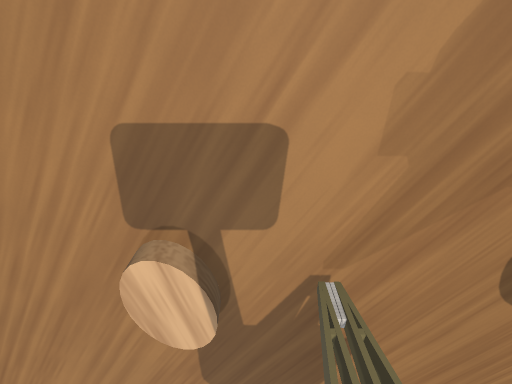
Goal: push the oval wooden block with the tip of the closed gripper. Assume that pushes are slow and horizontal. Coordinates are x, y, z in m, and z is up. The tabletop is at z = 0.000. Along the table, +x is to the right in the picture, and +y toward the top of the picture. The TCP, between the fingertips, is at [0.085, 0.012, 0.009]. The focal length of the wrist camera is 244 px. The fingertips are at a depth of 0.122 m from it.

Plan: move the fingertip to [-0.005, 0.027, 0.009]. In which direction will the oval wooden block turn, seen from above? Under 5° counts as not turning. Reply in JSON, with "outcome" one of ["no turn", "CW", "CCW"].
{"outcome": "CCW"}
